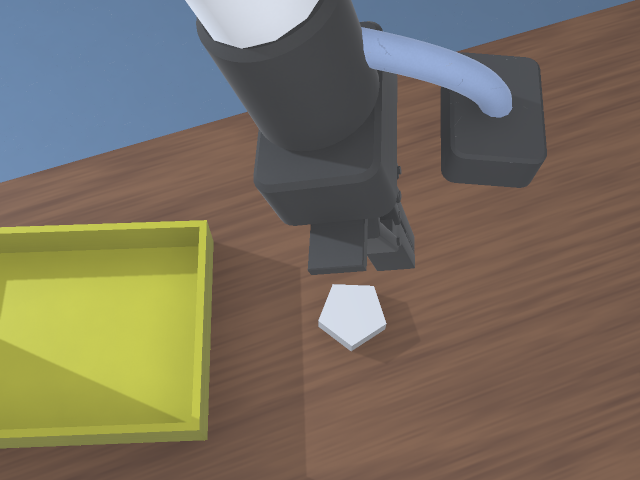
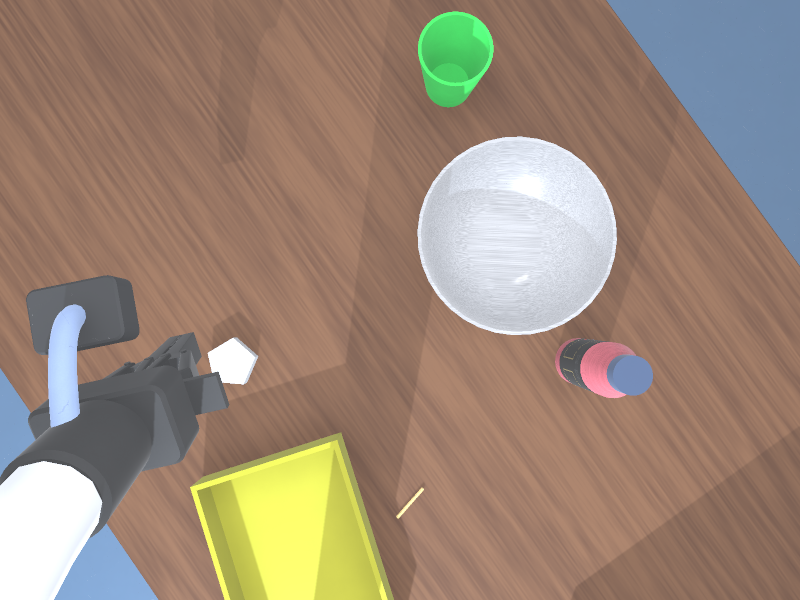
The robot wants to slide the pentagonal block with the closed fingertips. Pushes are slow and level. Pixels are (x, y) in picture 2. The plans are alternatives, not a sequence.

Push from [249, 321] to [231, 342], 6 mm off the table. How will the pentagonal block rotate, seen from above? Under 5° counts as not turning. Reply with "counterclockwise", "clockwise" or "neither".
counterclockwise

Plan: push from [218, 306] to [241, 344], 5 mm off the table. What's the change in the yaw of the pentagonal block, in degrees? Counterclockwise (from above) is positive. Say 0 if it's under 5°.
-28

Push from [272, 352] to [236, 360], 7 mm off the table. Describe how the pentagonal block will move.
It slides along with almost no turn.

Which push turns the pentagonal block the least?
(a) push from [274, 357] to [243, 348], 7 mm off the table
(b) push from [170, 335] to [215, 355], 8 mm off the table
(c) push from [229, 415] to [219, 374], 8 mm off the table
(b)
